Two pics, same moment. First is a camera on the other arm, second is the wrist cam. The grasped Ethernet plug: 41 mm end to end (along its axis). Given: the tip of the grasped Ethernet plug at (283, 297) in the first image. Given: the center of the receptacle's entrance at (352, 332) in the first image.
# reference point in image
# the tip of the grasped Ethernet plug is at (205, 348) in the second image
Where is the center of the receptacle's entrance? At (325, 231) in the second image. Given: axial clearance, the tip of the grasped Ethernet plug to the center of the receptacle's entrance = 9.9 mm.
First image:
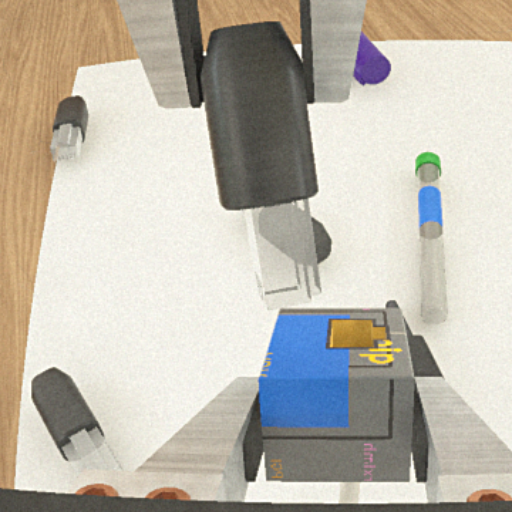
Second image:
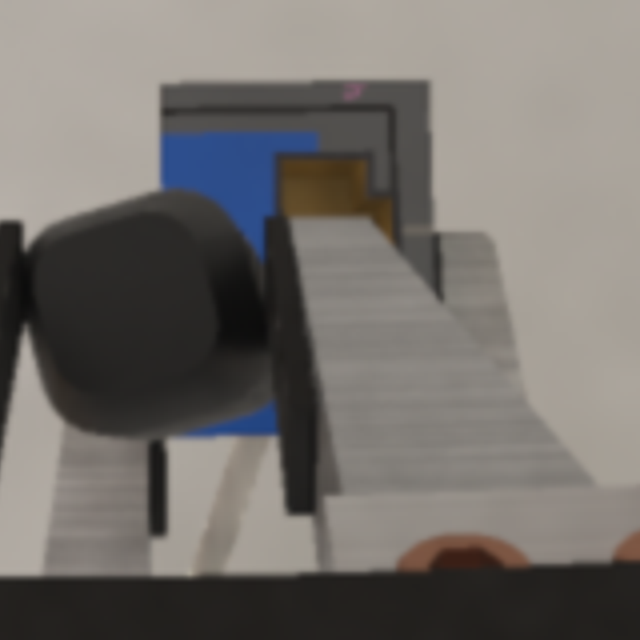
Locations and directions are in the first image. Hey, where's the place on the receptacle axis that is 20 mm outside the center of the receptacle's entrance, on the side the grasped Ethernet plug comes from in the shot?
(351, 217)
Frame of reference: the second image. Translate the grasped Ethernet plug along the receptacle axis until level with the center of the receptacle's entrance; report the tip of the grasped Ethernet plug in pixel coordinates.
(204, 349)
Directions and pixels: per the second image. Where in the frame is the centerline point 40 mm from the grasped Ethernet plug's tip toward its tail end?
(126, 303)
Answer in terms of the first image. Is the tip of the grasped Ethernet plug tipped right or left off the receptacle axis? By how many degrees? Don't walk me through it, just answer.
right, 6.8 degrees
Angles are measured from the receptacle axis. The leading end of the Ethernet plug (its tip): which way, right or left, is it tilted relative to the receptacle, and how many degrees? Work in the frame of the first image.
Right, 6.8°
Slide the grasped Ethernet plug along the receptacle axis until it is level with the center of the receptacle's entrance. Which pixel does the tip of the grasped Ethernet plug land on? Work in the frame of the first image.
(286, 356)
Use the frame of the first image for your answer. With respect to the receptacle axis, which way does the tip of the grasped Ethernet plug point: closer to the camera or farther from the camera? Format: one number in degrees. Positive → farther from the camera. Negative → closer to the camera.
-3.6
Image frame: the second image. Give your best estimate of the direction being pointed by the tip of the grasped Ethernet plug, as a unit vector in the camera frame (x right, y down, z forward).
[0.12, 0.18, 0.98]
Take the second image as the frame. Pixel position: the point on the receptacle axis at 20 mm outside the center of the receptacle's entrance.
(344, 211)
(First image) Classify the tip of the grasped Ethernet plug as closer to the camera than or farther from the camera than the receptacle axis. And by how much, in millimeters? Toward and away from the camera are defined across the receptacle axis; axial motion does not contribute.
closer, 9.2 mm
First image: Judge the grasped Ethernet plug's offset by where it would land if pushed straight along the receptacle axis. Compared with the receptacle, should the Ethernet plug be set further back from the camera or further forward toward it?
Further back
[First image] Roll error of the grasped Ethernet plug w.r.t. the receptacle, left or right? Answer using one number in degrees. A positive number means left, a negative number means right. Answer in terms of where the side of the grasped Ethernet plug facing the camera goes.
-15.2
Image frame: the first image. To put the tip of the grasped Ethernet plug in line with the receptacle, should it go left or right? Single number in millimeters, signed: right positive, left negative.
10.9
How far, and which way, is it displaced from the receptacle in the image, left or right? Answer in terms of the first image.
10.9 mm left
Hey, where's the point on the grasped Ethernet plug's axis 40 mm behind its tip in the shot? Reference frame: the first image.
(244, 32)
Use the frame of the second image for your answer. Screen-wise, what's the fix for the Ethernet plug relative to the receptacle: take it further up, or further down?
Take it further up on the screen.
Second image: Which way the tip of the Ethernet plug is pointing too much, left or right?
It points too much to the right.
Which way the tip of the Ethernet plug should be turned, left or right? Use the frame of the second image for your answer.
It should be turned to the left.
